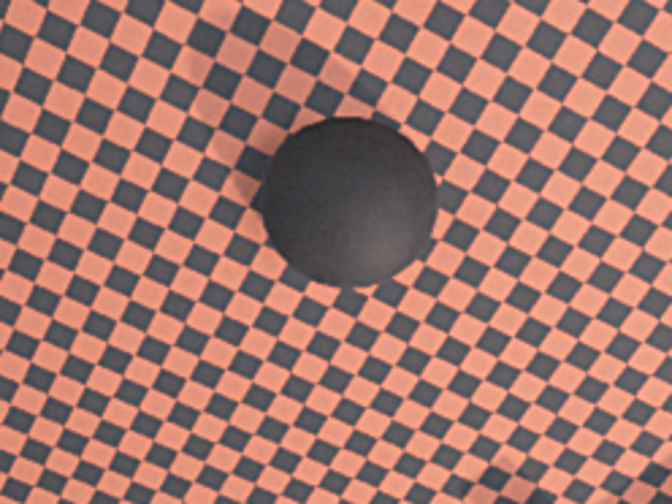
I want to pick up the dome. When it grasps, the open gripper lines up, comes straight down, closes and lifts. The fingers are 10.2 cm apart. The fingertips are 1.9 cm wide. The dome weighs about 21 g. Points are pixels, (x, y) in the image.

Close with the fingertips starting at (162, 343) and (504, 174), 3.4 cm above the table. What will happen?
The fingers miss it, and close on air.
